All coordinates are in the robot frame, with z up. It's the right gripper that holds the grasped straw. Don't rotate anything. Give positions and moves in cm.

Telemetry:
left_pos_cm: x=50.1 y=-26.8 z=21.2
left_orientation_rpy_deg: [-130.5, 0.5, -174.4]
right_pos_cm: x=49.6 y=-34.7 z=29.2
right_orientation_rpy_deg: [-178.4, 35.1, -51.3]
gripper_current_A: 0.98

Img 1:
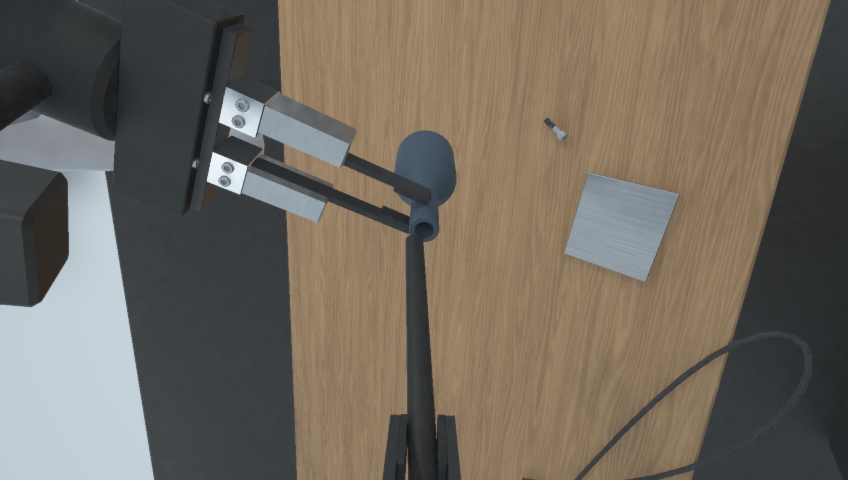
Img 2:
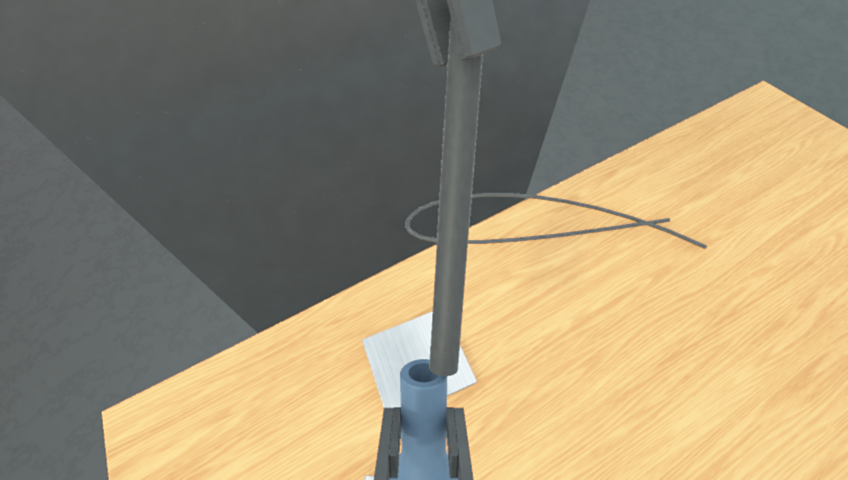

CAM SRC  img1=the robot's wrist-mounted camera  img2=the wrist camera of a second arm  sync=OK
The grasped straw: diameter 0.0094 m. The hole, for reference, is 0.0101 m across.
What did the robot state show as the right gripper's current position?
x=49.6 y=-34.7 z=29.2
